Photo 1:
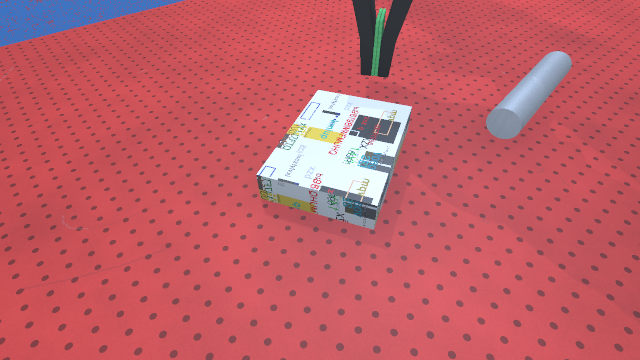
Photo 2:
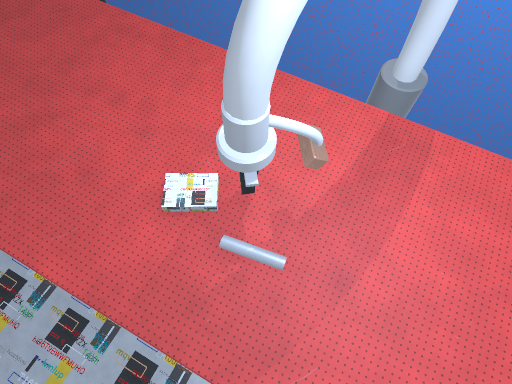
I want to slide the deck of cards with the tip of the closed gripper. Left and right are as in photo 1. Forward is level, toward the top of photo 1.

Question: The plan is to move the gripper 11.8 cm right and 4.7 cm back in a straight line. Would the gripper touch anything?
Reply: Yes.
